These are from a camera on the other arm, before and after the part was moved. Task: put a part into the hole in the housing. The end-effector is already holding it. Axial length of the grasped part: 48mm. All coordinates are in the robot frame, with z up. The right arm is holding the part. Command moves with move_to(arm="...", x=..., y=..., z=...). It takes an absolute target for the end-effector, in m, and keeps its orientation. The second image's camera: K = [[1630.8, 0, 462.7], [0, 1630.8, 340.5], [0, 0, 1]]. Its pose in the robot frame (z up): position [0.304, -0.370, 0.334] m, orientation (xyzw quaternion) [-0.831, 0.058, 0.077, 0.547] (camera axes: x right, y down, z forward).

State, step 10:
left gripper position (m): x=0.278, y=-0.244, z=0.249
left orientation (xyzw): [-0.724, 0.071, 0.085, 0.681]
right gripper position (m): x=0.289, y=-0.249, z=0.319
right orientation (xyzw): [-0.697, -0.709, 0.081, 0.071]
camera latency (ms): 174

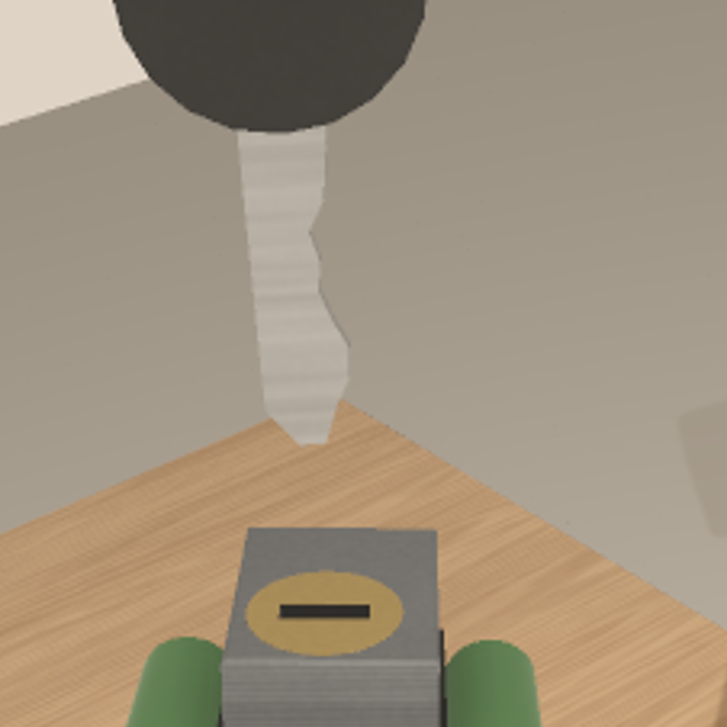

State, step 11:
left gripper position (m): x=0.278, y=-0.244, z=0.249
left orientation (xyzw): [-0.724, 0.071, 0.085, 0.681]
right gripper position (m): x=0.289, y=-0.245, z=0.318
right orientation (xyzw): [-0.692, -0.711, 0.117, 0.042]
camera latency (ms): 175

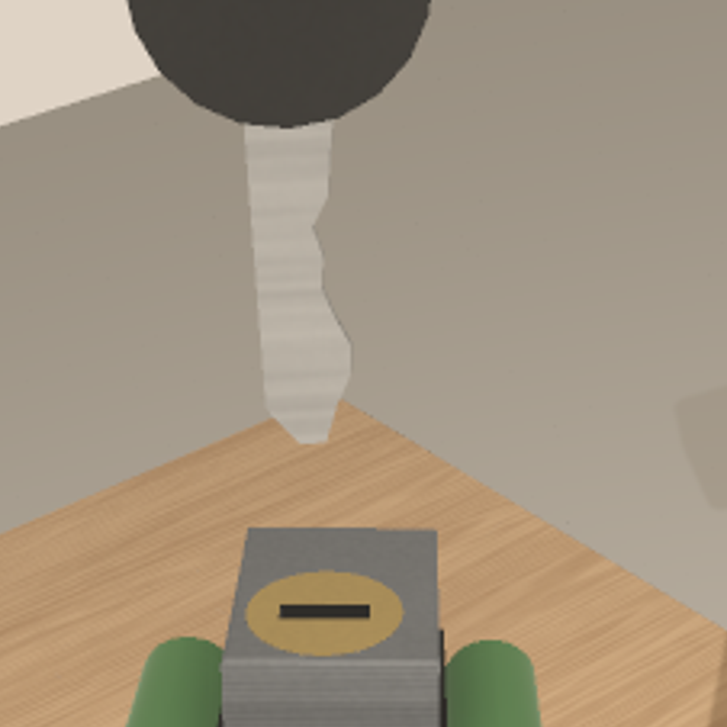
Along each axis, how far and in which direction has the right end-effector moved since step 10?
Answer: x=0.000, y=0.004, z=-0.001
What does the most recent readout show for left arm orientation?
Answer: [-0.724, 0.071, 0.085, 0.681]
